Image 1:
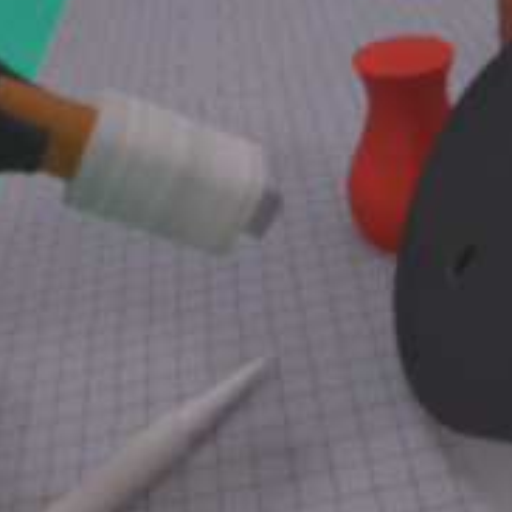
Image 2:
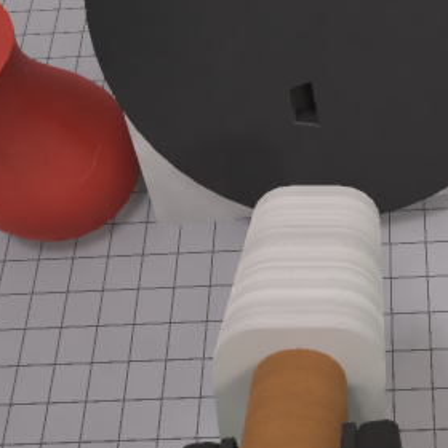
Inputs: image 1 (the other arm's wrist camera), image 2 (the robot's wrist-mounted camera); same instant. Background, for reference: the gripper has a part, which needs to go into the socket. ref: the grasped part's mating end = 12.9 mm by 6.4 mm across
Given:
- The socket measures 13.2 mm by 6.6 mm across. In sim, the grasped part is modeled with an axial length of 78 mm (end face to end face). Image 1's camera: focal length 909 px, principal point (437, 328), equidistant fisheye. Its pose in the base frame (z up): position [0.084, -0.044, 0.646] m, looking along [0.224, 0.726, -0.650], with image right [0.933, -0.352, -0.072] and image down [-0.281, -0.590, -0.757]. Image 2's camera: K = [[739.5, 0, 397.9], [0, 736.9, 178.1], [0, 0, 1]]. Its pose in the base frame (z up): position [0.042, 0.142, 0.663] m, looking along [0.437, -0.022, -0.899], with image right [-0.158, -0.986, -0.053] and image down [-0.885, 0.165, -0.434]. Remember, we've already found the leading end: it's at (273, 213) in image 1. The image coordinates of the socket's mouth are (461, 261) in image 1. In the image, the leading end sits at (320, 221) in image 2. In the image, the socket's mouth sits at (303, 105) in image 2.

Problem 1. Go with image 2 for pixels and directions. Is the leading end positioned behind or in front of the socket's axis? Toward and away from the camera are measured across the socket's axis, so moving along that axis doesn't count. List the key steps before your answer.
Image 2: leading end at (320, 221), socket at (303, 105)
Image 1: leading end at (273, 213), socket at (461, 261)
Let g be the gap along the axis, d the offset away from image 2's camera, and s the offset to the right in image 2
s ≈ 6.8 mm
In image 2 it looks 23.6 mm out along the axis: 0.4 g + 0.91 d - 0.04 s = 23.6
In image 1 it looks 49.9 mm out along the axis: 0.85 g + 0.33 d - 0.41 s = 49.9
Solving: g = 62.5 mm, d = -1.2 mm
=> In front
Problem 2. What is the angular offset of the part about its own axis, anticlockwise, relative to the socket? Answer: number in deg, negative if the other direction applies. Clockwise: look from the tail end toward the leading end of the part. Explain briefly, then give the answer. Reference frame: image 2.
Across its leading end, its midline runs from (305, 221) to (334, 221)
Matched to the socket, that would run from (305, 223) to (334, 220)
So it's rolled about 7° clockwise
=> -7
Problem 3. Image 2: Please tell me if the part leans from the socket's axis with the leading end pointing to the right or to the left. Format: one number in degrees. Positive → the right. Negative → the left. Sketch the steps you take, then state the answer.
Leading end at (320, 221)
50 mm back along its center line: (301, 389)
If it were straight, that would be at (308, 400)
The difference has a component of 7.8 px to the left
At about 6.73 px/mm, that's 7.8 / 6.73 = 1.2 mm
Its tail end leans asin(1.2 / 50) = 1° that way, so its leading end points to the right
=> +1
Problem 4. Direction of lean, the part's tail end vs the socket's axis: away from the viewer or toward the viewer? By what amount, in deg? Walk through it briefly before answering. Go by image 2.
If it were straight, the part would be seen about 33° from end-on
It's seen about 30° from end-on
Its tail end leans 33 - 30 = 3° toward the viewer, so its leading end points away from the viewer
=> 3° toward
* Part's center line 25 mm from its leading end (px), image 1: (185, 182)
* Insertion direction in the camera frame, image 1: [0.82, 0.23, 0.52]
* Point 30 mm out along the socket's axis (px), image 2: (296, 153)
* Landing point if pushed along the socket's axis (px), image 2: (327, 103)
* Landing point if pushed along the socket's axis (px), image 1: (468, 275)
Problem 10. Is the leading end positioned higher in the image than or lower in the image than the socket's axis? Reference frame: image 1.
Lower
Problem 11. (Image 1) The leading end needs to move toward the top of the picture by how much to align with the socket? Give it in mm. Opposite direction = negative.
+3.2
